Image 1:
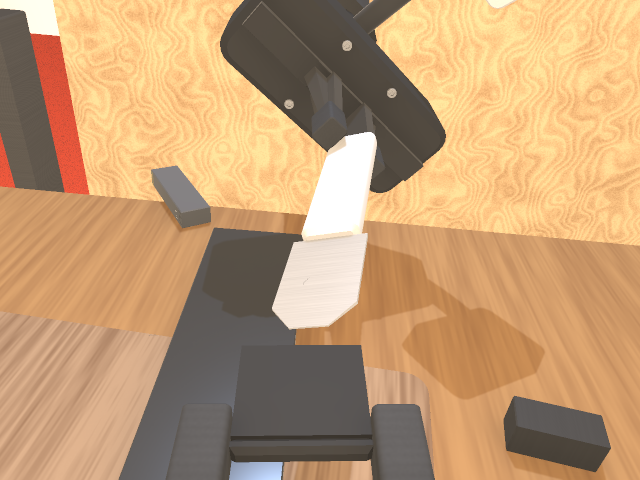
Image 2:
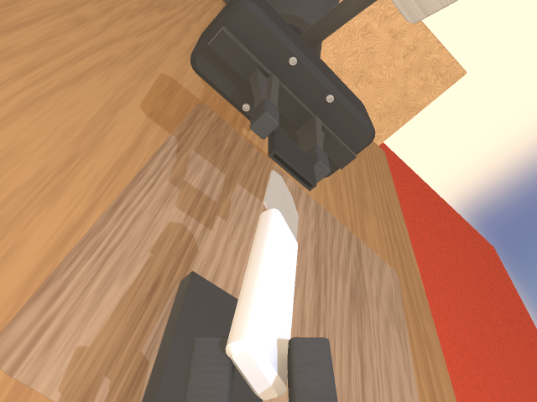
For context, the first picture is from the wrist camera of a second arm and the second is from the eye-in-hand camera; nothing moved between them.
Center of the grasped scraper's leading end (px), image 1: (308, 327)
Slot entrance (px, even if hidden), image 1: (301, 351)
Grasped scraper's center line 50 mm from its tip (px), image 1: (334, 219)
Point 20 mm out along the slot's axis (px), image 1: (301, 296)
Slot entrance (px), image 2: (293, 171)
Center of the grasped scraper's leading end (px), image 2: (286, 186)
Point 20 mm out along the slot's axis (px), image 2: (295, 195)
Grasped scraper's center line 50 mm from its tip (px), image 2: (277, 244)
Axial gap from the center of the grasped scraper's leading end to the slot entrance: 12 mm
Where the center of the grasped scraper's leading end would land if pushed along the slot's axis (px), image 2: (285, 173)
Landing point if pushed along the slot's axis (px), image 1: (309, 361)

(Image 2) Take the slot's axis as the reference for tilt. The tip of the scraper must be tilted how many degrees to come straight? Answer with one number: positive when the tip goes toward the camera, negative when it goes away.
+10°

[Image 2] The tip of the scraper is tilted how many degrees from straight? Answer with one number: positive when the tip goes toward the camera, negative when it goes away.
-10°

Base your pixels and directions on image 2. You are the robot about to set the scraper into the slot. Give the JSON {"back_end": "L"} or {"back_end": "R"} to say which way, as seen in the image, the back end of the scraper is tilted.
{"back_end": "L"}

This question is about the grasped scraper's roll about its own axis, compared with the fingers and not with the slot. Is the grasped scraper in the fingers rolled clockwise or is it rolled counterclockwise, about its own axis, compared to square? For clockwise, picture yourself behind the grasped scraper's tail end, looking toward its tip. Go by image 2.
Counterclockwise

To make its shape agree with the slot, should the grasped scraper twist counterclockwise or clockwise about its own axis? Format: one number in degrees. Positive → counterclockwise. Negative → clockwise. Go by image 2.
18

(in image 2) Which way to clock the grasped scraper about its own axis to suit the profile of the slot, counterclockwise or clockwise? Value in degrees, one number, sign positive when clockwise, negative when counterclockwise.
-18

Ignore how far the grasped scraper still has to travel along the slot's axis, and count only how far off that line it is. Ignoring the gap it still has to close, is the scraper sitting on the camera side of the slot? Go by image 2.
No

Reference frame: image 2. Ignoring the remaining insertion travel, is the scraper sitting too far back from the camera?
Yes.

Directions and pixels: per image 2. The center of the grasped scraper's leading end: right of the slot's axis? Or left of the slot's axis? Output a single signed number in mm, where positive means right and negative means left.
-4
